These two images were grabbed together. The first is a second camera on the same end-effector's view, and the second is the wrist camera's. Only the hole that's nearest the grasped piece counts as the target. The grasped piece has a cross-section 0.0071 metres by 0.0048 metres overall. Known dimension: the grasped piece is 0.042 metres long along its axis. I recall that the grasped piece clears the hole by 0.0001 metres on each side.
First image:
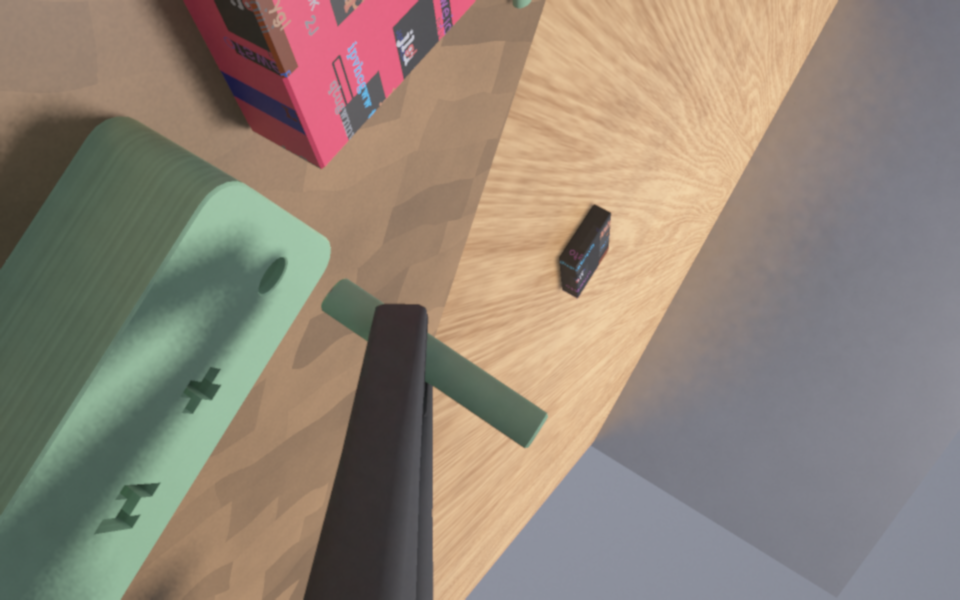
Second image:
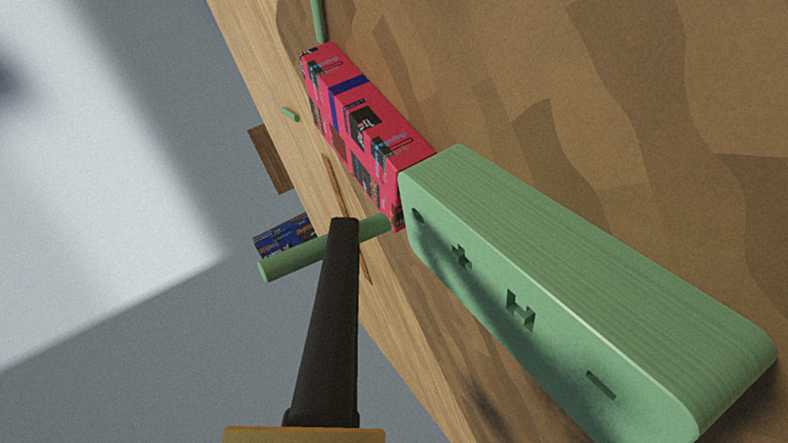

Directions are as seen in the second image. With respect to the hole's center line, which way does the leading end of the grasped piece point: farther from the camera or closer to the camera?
farther
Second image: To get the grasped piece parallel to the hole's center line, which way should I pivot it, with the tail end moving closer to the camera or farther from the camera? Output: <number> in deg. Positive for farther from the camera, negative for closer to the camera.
+9
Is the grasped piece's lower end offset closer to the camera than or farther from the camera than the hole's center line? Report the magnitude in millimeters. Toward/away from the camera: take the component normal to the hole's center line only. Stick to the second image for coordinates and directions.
farther, 0.4 mm
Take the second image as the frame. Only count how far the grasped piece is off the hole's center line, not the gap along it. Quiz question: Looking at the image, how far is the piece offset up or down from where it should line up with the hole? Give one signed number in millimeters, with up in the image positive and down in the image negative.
+3.6 mm
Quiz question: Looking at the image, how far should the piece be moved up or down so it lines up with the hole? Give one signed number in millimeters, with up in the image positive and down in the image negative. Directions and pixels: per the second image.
-3.6 mm
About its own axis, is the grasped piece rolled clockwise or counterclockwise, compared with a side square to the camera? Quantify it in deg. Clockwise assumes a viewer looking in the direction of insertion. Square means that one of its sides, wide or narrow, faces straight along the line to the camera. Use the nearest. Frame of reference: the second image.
counterclockwise, 26°
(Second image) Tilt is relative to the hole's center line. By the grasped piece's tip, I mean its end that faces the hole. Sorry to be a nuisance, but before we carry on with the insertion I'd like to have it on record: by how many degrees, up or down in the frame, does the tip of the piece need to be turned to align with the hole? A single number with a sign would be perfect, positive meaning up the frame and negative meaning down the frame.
+5°
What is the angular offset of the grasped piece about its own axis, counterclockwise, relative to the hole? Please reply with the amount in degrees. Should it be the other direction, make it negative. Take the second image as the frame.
-21
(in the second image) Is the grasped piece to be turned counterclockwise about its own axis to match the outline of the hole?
yes
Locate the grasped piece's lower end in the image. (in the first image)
(332, 292)
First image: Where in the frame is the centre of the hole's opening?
(273, 276)
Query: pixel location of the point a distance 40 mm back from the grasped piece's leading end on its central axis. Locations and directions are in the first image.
(528, 425)
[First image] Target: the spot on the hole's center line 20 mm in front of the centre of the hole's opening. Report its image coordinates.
(363, 333)
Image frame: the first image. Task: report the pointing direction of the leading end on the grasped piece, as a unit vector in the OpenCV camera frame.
[-0.83, -0.54, 0.13]
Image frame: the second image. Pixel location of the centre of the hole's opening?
(417, 216)
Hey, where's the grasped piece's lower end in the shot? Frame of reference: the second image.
(386, 220)
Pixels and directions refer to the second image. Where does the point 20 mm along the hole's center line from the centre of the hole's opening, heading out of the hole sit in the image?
(366, 244)
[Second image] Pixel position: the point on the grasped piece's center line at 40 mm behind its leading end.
(268, 269)
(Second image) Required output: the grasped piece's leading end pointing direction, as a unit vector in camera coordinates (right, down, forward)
[0.84, -0.34, 0.43]
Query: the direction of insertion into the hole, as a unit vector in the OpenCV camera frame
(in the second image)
[0.85, -0.45, 0.29]
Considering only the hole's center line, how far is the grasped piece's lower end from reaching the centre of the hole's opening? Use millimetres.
10.1 mm
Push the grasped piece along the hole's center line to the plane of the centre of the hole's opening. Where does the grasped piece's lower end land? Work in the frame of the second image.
(412, 207)
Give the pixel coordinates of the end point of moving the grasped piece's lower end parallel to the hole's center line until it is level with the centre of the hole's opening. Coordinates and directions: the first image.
(288, 265)
